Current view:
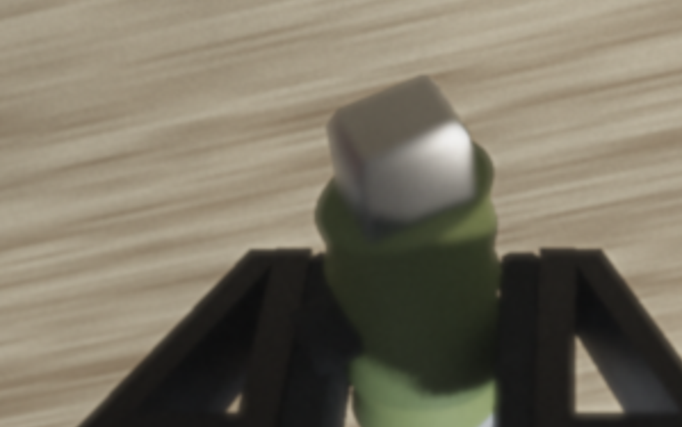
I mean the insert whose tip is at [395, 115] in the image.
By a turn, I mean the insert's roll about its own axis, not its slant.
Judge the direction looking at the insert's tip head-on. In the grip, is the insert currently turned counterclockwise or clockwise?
counterclockwise

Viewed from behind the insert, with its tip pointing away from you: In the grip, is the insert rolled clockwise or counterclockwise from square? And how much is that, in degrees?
30° clockwise
